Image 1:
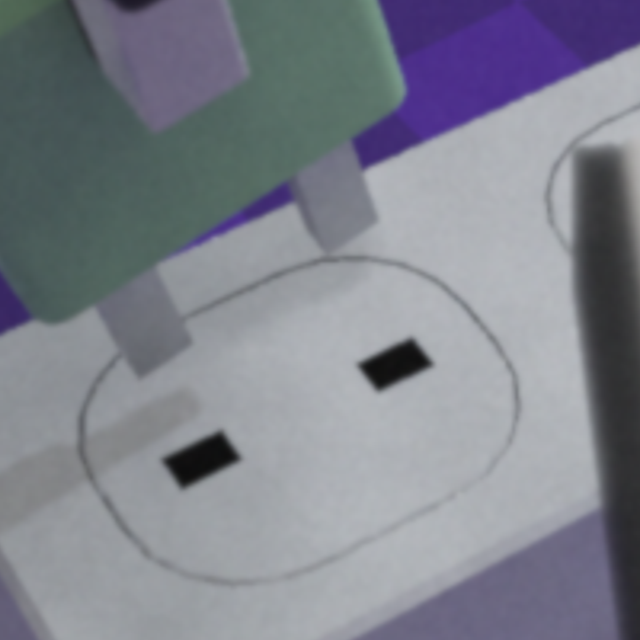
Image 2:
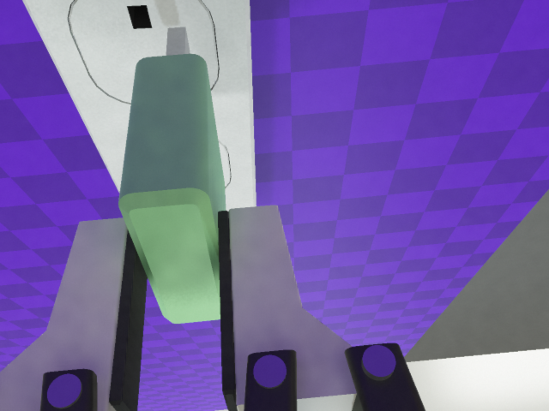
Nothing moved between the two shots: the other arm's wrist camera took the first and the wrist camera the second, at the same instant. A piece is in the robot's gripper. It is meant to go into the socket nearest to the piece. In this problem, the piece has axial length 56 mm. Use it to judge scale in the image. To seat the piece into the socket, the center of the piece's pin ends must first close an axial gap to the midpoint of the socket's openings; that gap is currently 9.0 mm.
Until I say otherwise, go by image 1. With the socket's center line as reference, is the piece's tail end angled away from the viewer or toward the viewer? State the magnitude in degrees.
Toward, 4.6°

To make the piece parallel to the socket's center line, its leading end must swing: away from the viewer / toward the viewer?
Toward

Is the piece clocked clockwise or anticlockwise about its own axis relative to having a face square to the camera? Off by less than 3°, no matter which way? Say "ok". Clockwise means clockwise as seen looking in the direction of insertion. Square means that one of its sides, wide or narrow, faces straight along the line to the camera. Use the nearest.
Anticlockwise

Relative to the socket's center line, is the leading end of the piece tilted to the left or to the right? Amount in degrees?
Right, 10.8°

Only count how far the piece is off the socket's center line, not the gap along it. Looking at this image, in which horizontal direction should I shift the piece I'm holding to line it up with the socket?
To the right.

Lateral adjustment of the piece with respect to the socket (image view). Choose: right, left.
Right

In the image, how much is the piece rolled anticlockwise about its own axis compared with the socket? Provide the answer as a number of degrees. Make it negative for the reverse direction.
1.4

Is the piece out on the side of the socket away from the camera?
Yes
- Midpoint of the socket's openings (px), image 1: (300, 411)
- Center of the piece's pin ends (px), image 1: (252, 289)
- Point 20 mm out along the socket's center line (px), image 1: (288, 279)
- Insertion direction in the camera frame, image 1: [0.00, 0.69, 0.72]
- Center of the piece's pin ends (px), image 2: (186, 78)
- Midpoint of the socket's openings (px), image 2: (149, 51)
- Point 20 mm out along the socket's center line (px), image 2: (146, 115)
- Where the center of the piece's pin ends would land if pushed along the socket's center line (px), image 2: (186, 51)
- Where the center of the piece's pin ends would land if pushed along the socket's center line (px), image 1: (258, 347)
